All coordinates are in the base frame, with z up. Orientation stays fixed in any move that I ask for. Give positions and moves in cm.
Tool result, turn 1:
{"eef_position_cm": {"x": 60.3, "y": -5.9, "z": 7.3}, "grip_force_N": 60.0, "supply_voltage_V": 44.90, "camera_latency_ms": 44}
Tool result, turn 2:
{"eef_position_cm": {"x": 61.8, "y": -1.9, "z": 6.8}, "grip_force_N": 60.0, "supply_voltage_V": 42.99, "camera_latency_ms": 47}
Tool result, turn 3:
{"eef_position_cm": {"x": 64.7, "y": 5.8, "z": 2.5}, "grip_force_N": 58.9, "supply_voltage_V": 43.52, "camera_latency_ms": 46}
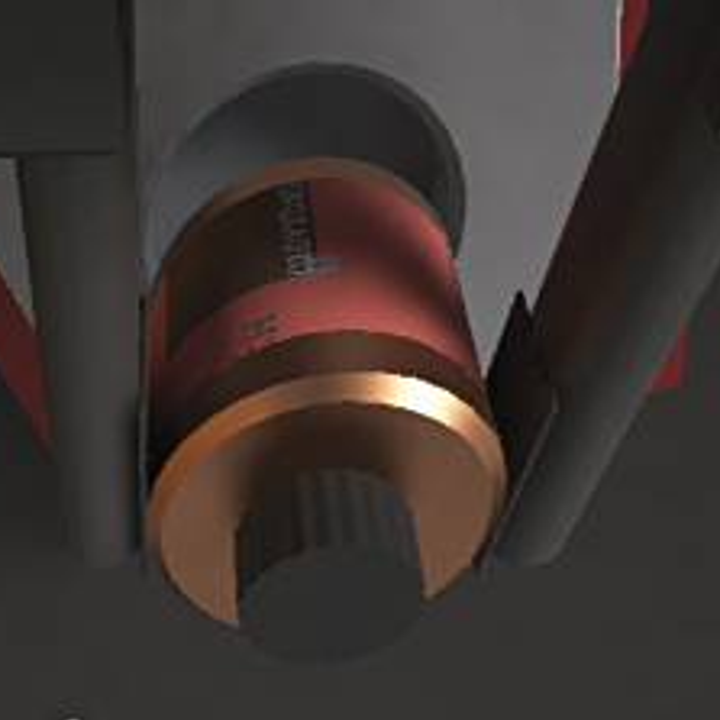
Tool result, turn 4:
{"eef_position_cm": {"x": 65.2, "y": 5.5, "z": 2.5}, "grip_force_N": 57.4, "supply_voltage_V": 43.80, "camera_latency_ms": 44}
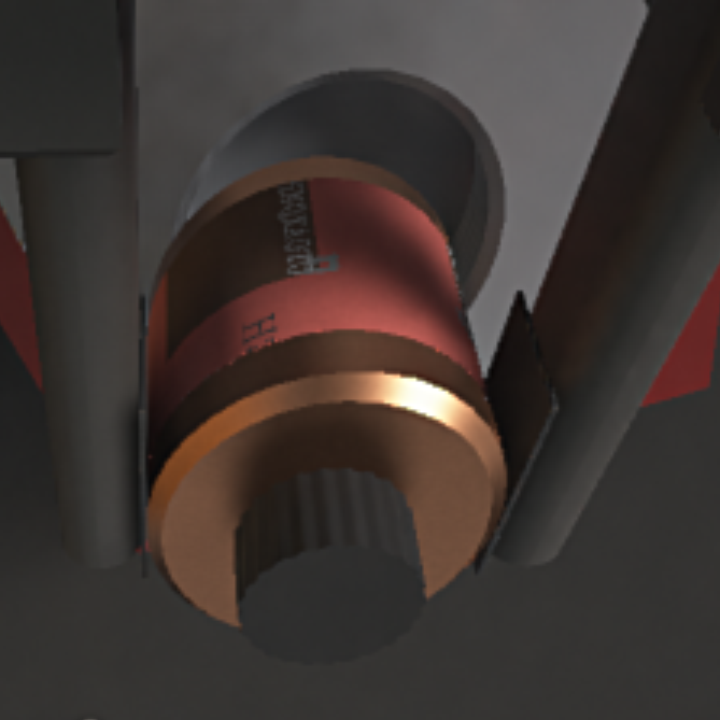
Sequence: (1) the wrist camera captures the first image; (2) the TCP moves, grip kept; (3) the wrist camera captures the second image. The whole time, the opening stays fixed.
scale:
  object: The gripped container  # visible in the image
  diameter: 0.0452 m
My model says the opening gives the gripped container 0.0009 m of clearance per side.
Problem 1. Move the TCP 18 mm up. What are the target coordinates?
{"x": 65.2, "y": 5.5, "z": 4.3}
